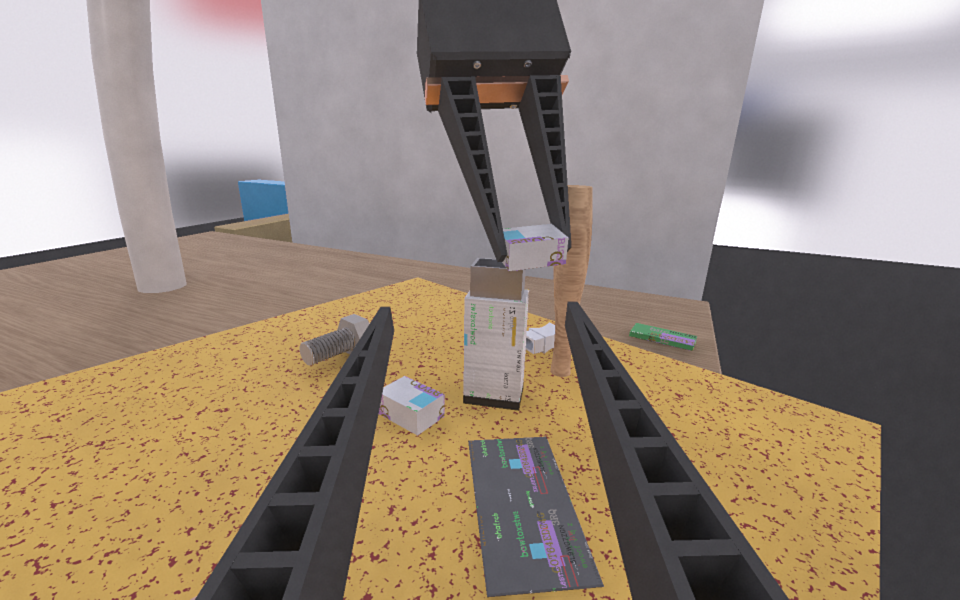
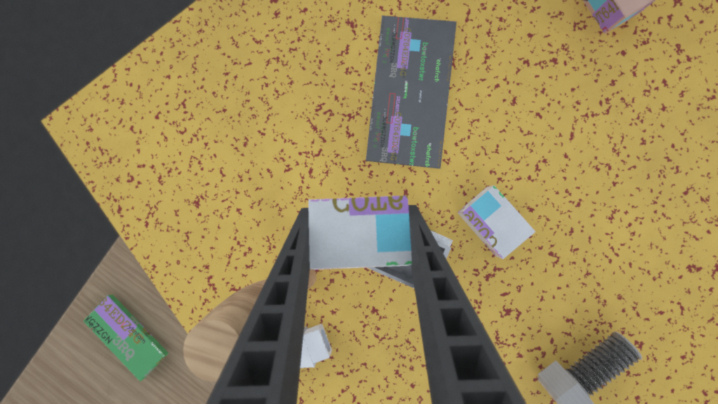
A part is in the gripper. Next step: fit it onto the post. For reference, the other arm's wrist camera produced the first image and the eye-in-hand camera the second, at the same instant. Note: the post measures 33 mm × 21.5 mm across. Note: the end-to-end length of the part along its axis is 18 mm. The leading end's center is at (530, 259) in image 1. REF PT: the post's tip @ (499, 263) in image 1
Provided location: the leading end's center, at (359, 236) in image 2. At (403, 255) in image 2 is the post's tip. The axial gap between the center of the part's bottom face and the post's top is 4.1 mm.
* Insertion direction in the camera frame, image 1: [-0.02, 0.94, 0.34]
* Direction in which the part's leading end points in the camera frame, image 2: [0.00, 0.17, 0.98]
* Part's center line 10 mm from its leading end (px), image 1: (531, 244)
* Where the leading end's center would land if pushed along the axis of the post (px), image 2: (360, 235)
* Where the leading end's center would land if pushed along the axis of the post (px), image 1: (529, 265)
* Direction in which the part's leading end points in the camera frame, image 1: [0.01, 0.87, 0.49]
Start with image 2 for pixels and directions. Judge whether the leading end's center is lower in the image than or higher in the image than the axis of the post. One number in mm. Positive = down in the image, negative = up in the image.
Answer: -8.2
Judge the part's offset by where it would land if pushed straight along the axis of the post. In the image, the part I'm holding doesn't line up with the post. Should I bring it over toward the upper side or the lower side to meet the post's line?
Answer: lower
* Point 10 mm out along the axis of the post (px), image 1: (499, 248)
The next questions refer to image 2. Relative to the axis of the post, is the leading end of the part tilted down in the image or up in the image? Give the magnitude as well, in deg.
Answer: 9° down
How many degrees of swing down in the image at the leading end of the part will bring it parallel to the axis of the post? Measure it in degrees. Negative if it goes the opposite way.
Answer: -9
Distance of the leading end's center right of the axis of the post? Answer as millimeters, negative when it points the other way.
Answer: -18.1
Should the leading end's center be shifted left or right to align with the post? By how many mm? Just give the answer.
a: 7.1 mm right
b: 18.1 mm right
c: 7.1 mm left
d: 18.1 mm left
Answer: b
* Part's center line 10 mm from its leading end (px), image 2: (359, 233)
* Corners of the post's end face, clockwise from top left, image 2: (377, 215), (451, 247), (430, 295), (357, 263)
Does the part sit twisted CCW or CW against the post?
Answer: It sits twisted 26° CCW.
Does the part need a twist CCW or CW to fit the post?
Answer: It needs a 26° twist CW.
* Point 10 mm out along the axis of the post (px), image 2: (404, 258)
